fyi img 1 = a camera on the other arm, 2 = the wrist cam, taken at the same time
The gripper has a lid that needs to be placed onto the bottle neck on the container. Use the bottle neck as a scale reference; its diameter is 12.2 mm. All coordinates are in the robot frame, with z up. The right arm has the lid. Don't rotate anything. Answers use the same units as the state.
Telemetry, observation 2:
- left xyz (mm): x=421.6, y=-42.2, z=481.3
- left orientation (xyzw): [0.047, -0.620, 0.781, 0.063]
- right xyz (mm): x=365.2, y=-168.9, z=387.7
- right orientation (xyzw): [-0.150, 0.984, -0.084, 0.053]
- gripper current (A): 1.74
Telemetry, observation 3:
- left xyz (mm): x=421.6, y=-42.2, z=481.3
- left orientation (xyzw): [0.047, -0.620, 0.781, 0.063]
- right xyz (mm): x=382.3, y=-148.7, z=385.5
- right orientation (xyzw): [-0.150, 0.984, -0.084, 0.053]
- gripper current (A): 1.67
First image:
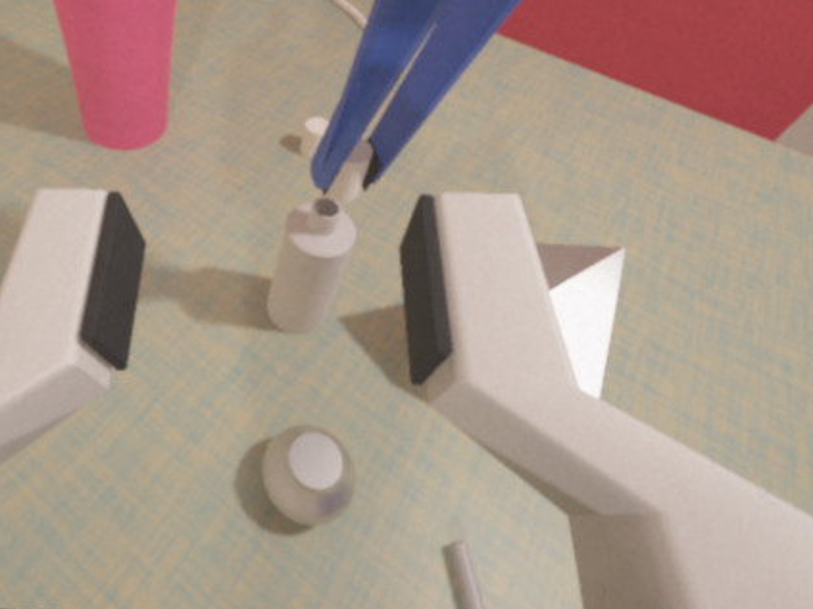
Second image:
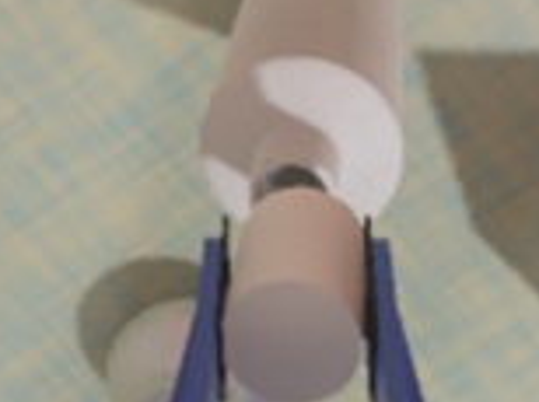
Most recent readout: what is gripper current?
1.67 A
